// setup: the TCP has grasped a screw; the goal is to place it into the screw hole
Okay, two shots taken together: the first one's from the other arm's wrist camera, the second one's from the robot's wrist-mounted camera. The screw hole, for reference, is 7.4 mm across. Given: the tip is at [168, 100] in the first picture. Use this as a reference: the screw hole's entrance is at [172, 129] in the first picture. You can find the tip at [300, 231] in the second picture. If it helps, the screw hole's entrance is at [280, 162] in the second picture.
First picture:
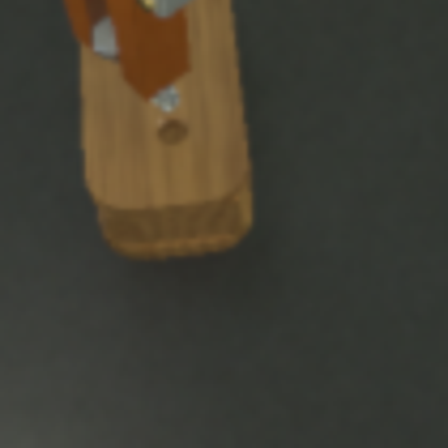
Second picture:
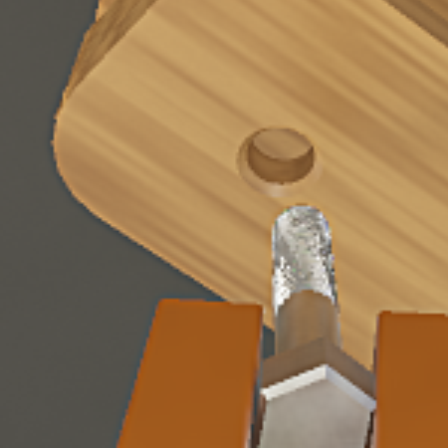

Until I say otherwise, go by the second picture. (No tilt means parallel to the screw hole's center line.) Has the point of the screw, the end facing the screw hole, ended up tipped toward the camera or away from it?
Away from it

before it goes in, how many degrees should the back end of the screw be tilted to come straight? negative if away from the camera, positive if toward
-17°

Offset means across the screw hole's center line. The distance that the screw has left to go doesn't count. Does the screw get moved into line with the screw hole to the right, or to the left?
left

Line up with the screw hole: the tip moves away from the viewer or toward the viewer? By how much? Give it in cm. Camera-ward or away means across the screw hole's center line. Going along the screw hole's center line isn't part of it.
Toward, 0.21 cm

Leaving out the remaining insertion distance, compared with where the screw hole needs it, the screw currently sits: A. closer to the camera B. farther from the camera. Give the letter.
B
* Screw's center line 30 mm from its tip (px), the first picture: [121, 46]
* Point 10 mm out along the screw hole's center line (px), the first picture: [168, 107]
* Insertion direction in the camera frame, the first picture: [-0.02, 0.51, 0.86]
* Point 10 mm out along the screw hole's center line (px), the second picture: [272, 226]
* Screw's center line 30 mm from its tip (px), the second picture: [311, 389]
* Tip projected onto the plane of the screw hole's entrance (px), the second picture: [305, 180]
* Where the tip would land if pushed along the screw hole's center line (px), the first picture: [171, 117]
